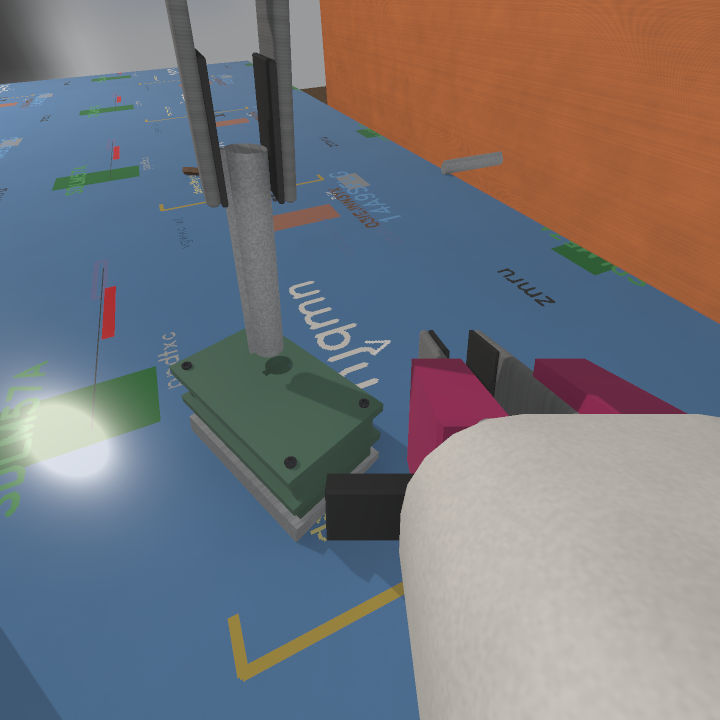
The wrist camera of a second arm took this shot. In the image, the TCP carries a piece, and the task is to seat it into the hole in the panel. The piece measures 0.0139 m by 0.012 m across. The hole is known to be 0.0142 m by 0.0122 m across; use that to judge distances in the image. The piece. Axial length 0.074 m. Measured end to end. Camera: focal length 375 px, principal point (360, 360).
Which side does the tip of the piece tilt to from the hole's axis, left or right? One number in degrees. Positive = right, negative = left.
-2
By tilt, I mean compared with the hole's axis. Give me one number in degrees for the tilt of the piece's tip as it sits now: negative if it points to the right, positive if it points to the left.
+2°
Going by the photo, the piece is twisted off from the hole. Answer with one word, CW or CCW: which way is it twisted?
CW
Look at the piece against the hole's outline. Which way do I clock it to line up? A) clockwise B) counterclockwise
B
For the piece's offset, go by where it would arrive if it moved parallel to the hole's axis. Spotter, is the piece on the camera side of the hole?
Yes
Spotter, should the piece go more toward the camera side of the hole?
No
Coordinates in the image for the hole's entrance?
(279, 364)
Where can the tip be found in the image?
(268, 347)
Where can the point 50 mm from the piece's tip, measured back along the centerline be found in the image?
(255, 229)
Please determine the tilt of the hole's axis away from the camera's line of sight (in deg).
48°
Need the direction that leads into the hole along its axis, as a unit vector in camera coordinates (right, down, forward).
[-0.03, 0.75, 0.66]
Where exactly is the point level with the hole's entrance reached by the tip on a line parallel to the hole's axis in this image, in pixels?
(272, 369)
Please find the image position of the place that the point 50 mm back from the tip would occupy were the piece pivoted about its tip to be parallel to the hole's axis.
(248, 229)
